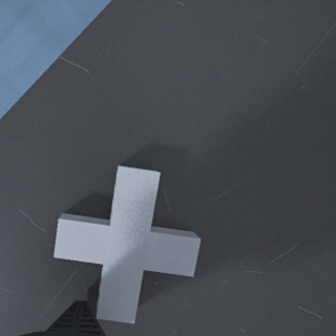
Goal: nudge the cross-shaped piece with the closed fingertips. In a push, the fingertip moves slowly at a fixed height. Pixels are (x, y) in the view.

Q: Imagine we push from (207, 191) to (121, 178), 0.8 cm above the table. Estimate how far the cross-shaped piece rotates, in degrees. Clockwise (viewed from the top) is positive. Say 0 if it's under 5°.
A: -27

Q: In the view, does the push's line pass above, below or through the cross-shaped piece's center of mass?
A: Above it

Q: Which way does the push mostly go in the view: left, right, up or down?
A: left
